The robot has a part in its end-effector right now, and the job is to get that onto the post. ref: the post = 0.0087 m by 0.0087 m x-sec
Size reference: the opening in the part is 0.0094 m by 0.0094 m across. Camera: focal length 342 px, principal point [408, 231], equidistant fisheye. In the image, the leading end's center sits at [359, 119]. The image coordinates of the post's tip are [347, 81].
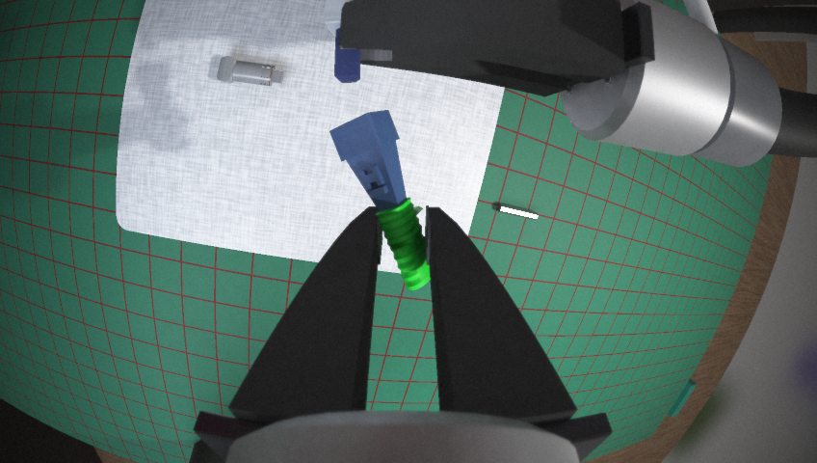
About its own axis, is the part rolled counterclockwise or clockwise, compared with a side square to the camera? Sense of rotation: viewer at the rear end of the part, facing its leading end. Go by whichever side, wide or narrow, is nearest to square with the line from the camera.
Counterclockwise
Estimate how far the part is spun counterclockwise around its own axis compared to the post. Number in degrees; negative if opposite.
+23
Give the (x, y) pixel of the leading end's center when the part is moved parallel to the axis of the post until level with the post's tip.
[359, 82]
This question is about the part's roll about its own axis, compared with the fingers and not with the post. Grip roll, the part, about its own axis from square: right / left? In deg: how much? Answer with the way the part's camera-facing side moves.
Left, 23°
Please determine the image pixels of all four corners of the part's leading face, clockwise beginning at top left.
[327, 131], [368, 112], [389, 109], [352, 126]
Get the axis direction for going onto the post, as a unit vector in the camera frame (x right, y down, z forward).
[0.01, -0.97, -0.24]
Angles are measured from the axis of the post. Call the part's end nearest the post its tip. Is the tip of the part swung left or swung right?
It's swung left.
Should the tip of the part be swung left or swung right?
It should be swung right.
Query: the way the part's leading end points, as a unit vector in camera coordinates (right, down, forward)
[-0.36, -0.90, -0.24]
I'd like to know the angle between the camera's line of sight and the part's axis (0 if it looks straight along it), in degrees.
84°
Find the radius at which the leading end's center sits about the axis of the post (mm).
5.0 mm
